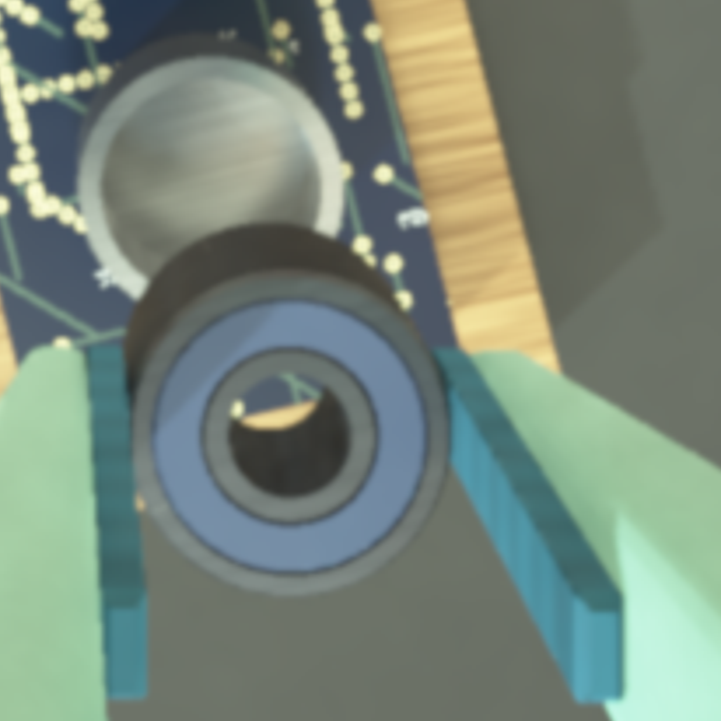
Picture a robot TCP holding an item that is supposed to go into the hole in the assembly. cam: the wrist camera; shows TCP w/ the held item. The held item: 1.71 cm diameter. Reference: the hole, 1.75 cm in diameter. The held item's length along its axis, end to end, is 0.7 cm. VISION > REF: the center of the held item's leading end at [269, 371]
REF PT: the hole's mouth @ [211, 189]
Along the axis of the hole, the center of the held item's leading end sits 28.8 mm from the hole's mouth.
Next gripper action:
It's lined up and straight, so guide it straight in.

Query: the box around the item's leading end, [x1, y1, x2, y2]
[121, 222, 417, 519]

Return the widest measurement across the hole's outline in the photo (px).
222 px

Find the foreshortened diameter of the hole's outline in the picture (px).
220 px

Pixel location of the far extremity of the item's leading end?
[314, 513]

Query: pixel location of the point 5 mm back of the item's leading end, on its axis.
[283, 417]

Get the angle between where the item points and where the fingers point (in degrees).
0°

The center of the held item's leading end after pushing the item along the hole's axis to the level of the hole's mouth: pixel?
[211, 189]
